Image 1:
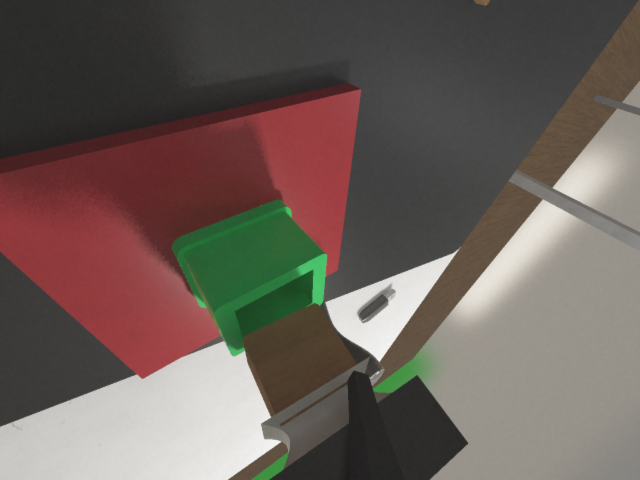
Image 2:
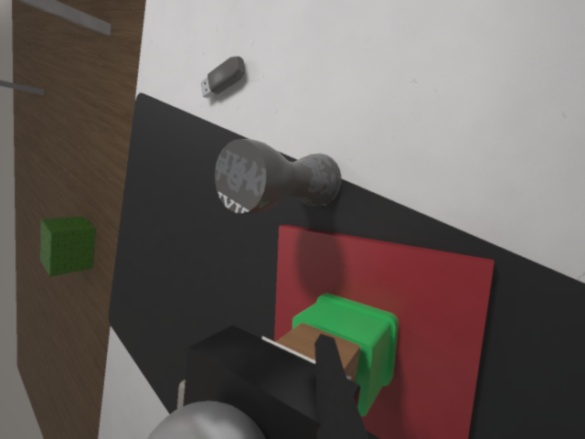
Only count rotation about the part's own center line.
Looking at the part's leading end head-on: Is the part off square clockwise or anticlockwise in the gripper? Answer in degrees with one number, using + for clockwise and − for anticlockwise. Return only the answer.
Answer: 25
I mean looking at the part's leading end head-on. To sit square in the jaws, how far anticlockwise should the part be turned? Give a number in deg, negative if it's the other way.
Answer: 25
